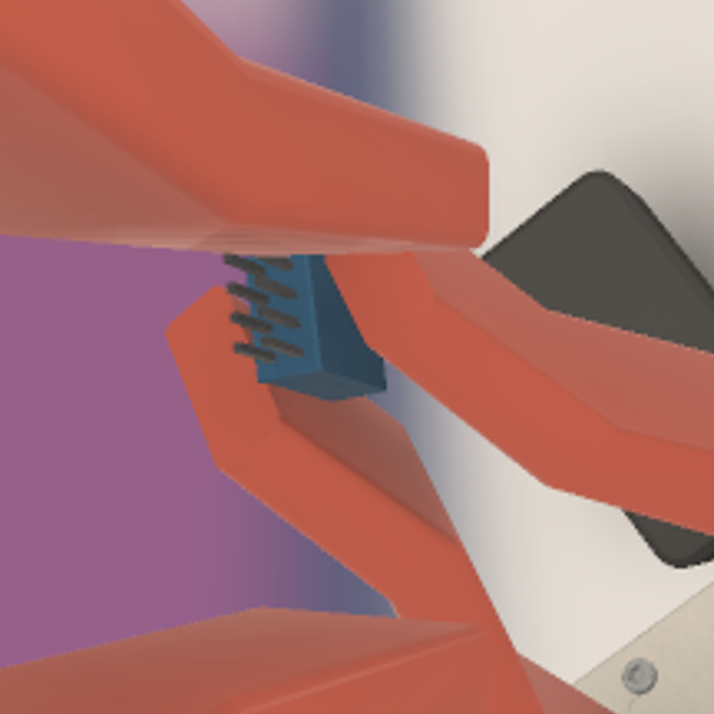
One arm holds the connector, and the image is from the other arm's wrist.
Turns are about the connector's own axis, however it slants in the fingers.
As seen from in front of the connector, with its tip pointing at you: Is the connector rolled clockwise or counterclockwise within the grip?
clockwise
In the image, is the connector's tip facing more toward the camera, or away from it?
toward
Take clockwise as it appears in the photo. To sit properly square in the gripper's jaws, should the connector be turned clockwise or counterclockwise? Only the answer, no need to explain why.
counterclockwise
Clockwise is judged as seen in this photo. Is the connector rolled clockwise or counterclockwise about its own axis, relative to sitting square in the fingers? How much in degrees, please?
clockwise, 27°
